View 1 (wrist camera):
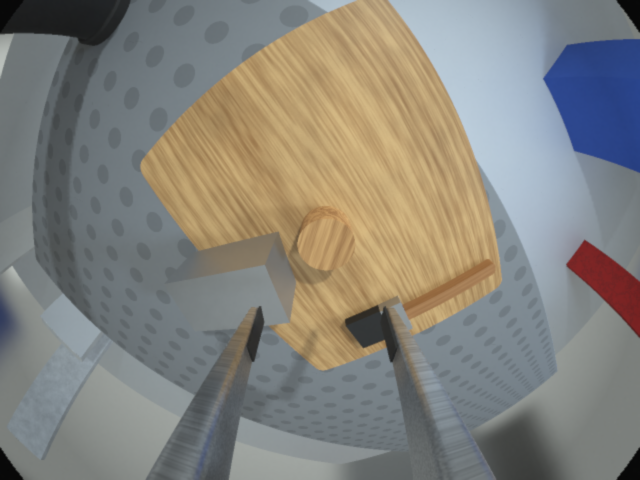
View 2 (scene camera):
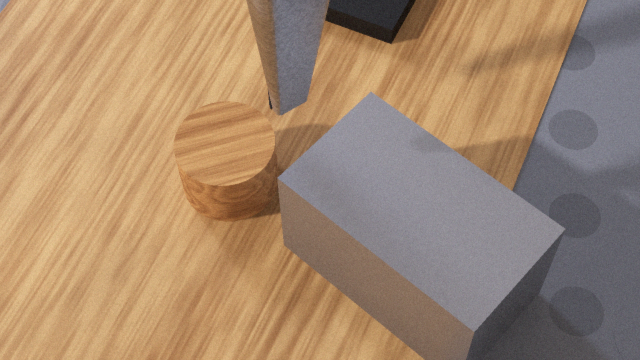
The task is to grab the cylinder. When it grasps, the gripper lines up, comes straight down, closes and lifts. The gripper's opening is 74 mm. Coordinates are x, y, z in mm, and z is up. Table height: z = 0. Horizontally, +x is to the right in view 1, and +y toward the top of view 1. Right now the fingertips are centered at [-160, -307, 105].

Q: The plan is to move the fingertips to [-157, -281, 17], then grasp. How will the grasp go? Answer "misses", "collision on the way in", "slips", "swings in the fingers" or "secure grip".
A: secure grip
